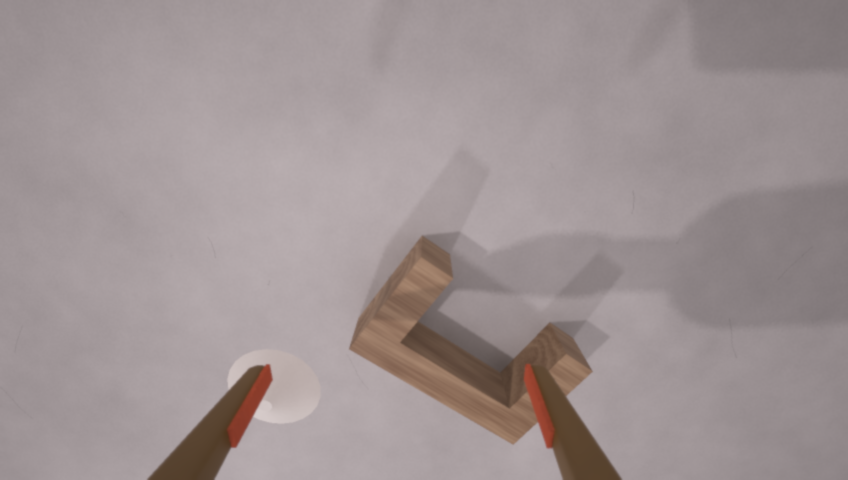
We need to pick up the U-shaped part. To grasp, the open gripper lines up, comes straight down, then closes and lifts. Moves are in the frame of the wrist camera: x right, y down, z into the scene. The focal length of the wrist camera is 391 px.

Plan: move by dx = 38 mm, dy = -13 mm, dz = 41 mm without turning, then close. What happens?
A finger hits the U-shaped part on the way in.

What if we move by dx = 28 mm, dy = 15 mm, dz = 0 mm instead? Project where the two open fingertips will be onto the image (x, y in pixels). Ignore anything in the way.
(360, 419) and (614, 420)

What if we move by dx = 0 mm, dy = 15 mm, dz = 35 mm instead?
(306, 379) and (501, 379)

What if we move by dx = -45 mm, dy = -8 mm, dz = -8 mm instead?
(106, 354) and (376, 354)

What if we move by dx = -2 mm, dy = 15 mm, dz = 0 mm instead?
(264, 418) and (517, 418)
